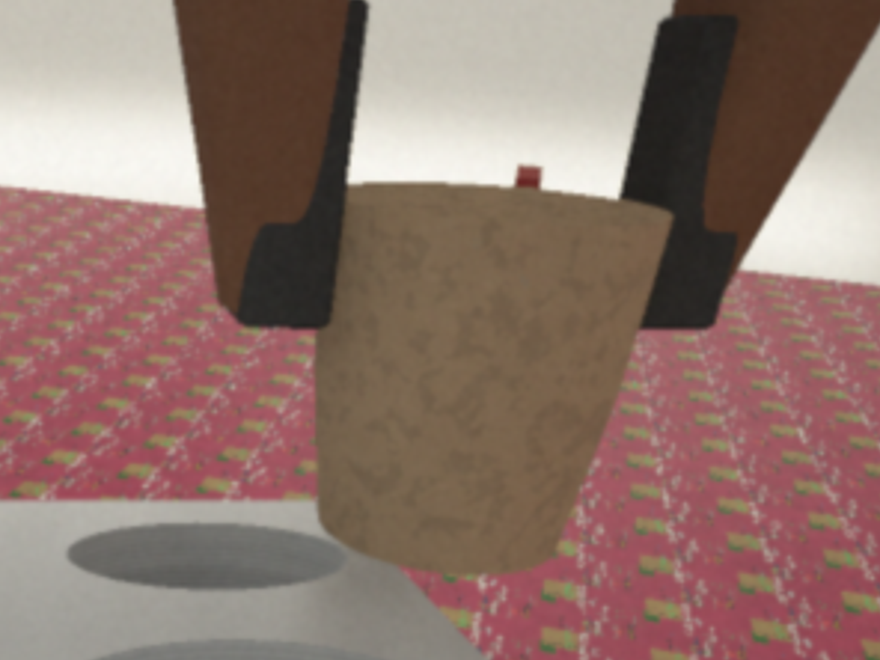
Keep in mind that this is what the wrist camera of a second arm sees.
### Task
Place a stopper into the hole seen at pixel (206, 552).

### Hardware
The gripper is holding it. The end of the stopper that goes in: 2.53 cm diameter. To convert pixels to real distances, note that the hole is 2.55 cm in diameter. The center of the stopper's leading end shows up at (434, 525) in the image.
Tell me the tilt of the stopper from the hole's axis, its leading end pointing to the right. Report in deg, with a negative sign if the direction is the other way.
-4

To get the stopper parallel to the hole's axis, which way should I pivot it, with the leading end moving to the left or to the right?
right

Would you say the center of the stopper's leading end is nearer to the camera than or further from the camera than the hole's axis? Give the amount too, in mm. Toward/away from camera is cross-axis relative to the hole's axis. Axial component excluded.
further, 5.3 mm

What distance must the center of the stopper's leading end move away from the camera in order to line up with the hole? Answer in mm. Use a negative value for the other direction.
-5.3

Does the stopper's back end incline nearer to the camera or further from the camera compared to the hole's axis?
nearer

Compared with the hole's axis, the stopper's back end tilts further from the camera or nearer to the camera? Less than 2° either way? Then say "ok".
nearer

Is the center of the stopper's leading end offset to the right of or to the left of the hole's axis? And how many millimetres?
right, 20.5 mm
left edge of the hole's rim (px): (70, 546)
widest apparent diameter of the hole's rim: 281 px
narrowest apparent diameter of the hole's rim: 67 px
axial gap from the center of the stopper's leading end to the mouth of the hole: 2.2 mm
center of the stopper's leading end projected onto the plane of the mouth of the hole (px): (432, 548)
